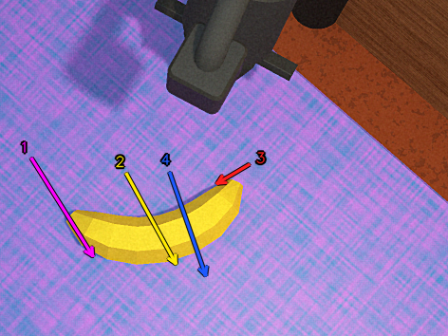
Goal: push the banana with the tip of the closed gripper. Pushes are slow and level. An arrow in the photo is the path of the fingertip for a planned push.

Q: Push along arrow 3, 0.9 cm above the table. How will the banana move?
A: It slides along with almost no turn.
